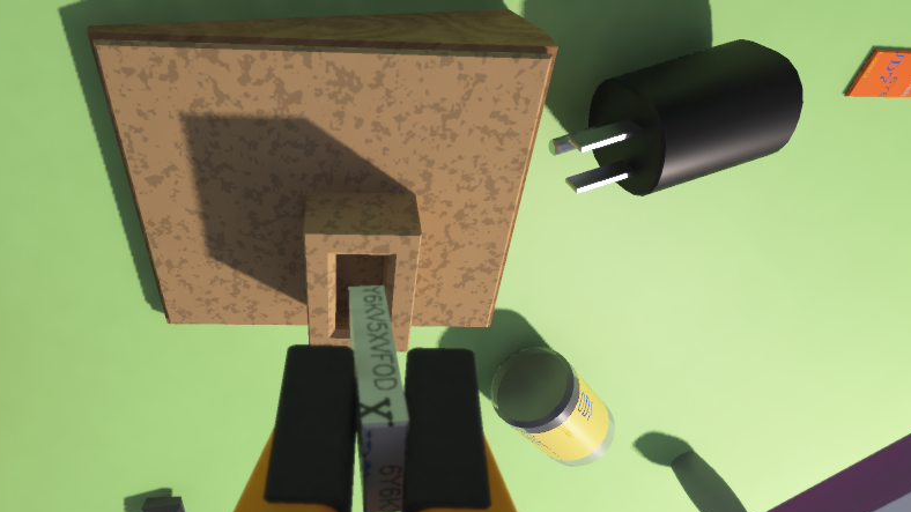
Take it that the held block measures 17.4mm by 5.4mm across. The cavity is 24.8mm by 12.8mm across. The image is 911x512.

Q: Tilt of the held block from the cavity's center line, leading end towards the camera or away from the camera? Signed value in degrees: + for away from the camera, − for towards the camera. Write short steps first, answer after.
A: Leading end at (366, 329)
20 mm back along its center line: (378, 420)
If it were straight, that would be at (369, 429)
The difference has a component of 8.8 px towards the camera
At about 4.48 px/mm, that's 8.8 / 4.48 = 2.0 mm
Its tail end leans asin(2.0 / 20) = 6° that way, so its leading end points away from the camera
Answer: 6
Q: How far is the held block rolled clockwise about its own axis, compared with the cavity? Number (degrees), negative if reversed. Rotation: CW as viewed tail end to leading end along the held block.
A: -2
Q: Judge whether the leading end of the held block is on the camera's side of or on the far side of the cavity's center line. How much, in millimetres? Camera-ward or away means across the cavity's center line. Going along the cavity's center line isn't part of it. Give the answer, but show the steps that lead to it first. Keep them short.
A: Leading end at (366, 329), cavity at (360, 298)
Gap along the axis ≈ 41.4 mm
Pushed straight in, it lands at (362, 197)
Its miss has a component of 100.9 px towards the camera
Scale that way ≈ 3.48 px/mm
Offset = 100.9 / 3.48 = 29.0 mm
Answer: 29.0 mm to the camera's side
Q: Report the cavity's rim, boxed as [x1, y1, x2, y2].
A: [334, 258, 389, 334]
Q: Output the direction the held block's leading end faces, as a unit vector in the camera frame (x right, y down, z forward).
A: [-0.08, -0.59, 0.80]
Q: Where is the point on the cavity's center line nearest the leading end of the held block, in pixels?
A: (363, 435)
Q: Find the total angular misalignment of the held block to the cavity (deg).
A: 7
